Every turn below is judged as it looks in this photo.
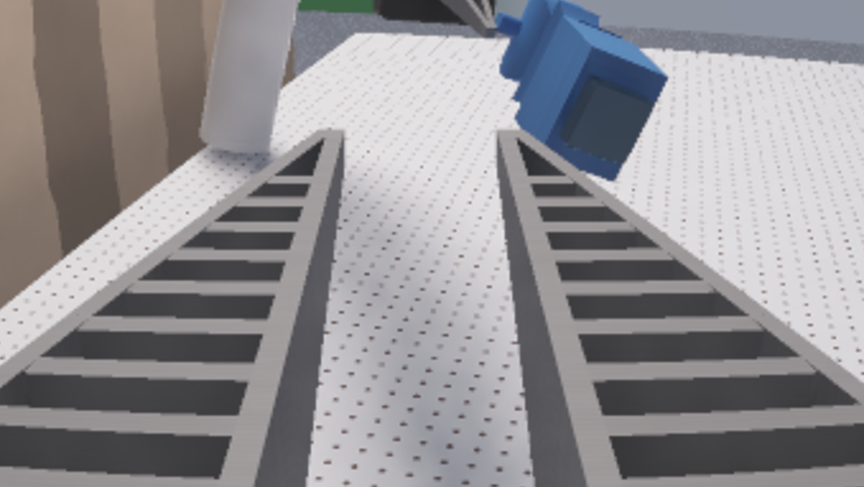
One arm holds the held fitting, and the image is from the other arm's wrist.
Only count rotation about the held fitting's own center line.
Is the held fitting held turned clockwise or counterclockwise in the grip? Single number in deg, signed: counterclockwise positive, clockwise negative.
-16
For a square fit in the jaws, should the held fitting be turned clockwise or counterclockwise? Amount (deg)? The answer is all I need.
counterclockwise, 16°
